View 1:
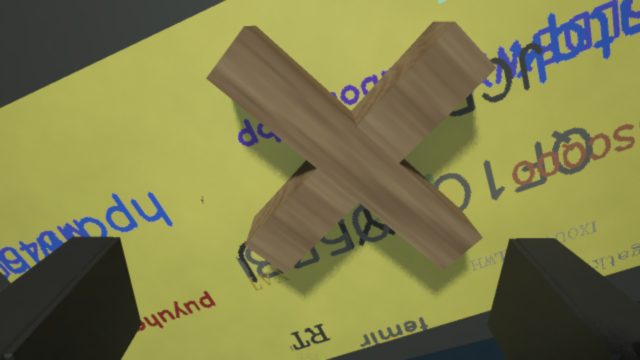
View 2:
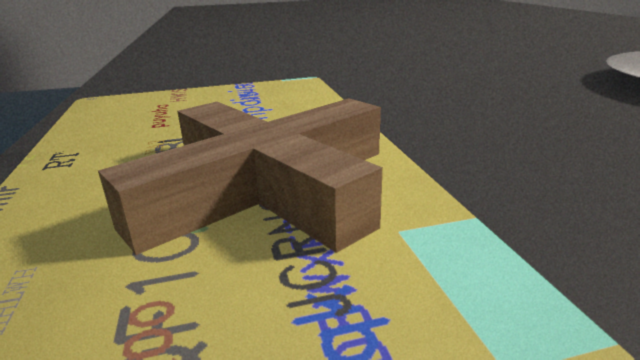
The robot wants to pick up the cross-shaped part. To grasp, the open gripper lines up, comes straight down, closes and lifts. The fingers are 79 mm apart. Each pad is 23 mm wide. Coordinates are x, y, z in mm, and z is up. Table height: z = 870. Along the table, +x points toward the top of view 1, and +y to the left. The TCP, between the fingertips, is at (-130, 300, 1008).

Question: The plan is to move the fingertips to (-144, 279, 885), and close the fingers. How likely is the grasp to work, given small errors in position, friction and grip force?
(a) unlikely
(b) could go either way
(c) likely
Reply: c

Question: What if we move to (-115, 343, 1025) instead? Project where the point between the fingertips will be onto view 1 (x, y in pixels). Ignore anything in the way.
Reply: (36, 280)

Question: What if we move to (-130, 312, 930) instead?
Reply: (286, 158)

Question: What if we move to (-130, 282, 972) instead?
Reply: (373, 205)

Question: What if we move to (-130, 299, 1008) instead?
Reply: (321, 283)

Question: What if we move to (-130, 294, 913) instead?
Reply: (327, 145)

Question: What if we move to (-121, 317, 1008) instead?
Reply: (230, 251)

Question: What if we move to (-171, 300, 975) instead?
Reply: (316, 316)
